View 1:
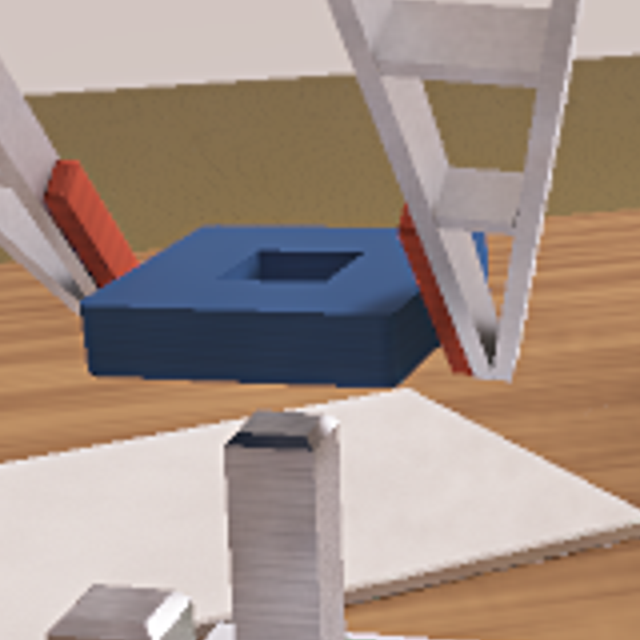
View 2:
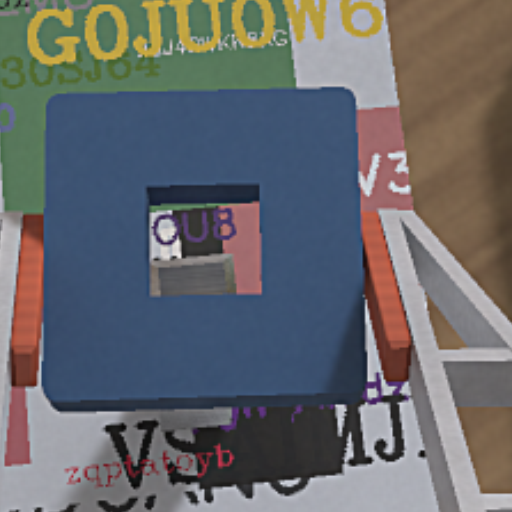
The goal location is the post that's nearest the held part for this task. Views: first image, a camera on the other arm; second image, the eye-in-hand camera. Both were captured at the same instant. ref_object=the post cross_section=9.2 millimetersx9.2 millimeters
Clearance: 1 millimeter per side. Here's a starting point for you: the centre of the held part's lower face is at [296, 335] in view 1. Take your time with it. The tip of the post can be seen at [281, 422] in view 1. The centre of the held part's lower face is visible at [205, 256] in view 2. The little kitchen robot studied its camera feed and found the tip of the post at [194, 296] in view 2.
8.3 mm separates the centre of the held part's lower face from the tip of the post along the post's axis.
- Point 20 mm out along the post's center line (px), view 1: [272, 222]
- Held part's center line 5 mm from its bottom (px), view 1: [292, 285]
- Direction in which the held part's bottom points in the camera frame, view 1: [0.06, 0.91, 0.41]
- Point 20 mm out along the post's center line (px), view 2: [194, 246]
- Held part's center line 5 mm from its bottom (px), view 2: [203, 244]
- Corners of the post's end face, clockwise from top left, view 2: [158, 267], [223, 261], [230, 325], [163, 332]
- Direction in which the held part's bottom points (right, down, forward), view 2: [-0.03, 0.33, 0.95]
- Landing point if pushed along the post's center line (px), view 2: [204, 276]
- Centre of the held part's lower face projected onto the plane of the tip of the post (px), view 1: [299, 417]
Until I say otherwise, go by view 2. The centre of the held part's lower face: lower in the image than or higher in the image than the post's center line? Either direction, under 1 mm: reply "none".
Higher
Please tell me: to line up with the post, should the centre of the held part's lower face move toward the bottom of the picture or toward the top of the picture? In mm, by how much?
2.1 mm down
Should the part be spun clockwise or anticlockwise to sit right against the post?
anticlockwise
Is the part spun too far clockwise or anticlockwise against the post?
clockwise
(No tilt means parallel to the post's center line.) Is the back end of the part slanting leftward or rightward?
It slants leftward.
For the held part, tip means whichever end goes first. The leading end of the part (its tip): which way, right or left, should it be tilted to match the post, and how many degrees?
Left, 2°
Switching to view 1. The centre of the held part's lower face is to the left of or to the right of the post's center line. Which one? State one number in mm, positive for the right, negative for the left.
+1.9
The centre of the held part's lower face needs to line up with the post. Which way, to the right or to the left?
Left
